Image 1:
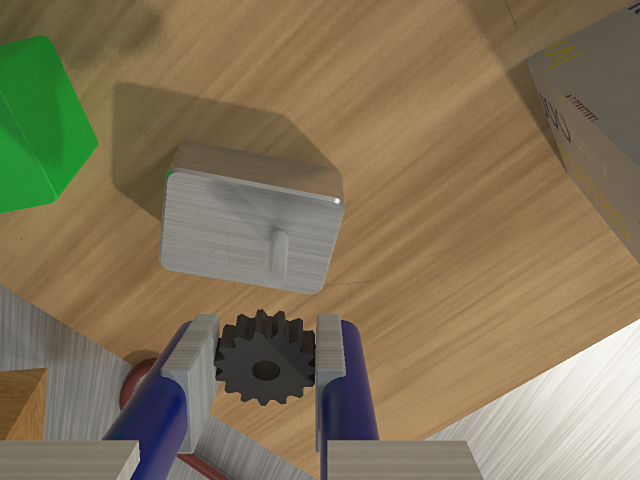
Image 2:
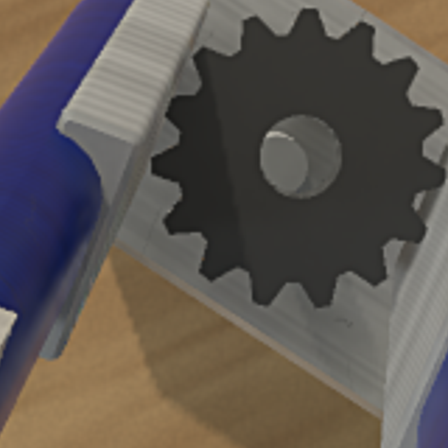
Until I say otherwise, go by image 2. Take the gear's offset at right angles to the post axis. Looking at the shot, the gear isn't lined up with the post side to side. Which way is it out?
Right

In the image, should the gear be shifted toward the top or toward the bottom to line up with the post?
Toward the bottom
